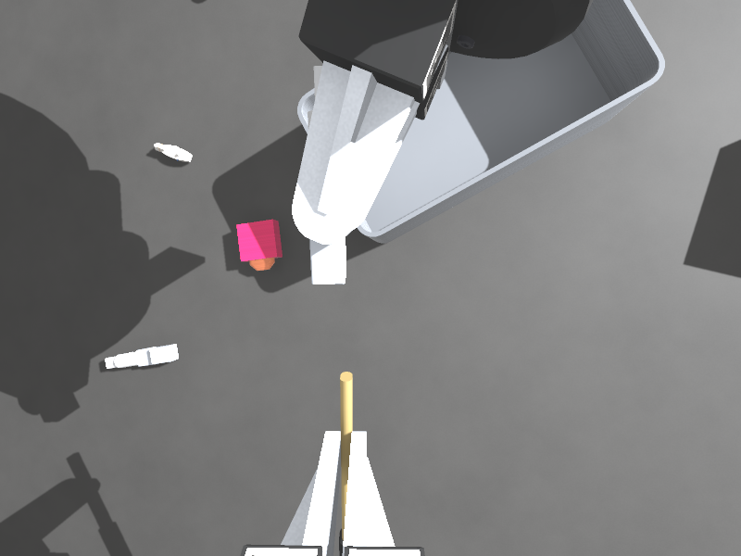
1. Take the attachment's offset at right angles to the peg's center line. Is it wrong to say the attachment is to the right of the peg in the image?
Yes

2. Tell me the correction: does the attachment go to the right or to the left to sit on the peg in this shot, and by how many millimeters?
To the right, 5 millimeters

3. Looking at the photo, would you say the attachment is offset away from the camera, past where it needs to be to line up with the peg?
Yes
